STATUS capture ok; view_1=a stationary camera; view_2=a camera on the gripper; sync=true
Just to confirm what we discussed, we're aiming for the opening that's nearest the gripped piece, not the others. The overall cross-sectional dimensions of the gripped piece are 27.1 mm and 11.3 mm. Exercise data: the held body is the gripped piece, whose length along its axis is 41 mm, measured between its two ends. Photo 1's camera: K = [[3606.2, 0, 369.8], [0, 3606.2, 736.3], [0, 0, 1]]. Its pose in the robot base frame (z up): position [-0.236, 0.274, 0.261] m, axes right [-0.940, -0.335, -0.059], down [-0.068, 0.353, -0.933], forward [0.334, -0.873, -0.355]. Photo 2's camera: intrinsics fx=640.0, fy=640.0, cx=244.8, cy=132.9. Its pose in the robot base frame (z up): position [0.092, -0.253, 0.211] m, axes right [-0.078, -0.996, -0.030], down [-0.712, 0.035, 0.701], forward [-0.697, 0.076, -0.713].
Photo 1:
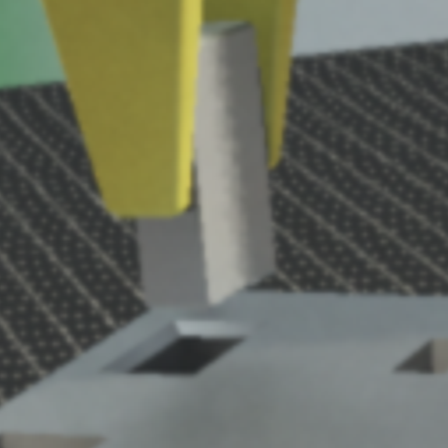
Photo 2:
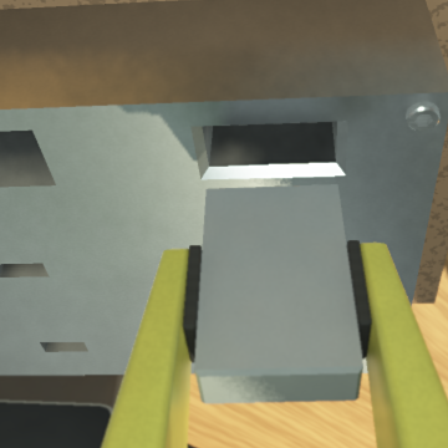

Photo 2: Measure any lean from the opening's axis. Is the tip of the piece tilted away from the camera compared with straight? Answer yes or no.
yes
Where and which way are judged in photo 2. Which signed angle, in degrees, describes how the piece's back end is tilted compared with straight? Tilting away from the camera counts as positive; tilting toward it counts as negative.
-2°
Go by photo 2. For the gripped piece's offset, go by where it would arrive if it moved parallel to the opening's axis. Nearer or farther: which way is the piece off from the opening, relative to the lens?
Farther
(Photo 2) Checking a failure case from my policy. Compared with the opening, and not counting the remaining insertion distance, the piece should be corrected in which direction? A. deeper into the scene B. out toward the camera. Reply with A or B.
B
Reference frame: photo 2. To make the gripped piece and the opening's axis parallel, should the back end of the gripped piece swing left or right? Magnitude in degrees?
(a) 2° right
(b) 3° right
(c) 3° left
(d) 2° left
d
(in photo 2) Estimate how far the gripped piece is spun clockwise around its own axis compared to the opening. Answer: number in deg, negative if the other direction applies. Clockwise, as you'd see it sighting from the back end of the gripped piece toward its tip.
1
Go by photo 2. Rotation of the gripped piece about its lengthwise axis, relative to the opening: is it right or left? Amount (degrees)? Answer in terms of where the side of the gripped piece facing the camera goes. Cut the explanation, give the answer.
1° right
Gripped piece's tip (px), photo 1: [211, 291]
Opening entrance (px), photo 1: [183, 347]
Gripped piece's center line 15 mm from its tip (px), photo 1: [203, 198]
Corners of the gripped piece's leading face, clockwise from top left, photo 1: [151, 309], [216, 274], [270, 274], [207, 309]
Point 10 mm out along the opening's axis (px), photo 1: [178, 286]
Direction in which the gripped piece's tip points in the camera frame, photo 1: [0.08, 0.94, 0.32]
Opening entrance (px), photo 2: [270, 151]
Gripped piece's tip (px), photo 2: [272, 201]
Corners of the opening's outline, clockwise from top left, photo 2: [201, 132], [338, 128], [336, 169], [208, 173]
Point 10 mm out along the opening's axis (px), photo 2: [270, 186]
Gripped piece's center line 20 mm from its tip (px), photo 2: [275, 281]
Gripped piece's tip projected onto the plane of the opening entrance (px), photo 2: [272, 169]
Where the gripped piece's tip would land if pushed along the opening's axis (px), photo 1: [216, 348]
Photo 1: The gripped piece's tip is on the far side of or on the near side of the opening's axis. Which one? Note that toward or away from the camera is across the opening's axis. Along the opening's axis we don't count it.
Near side
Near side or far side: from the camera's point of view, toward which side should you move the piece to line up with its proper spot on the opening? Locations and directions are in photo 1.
Far side
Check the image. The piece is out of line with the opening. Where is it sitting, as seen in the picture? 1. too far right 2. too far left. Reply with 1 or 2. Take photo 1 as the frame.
1
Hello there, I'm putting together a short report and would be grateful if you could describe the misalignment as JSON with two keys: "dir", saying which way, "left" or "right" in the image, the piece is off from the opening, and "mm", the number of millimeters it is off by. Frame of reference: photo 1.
{"dir": "right", "mm": 5.2}
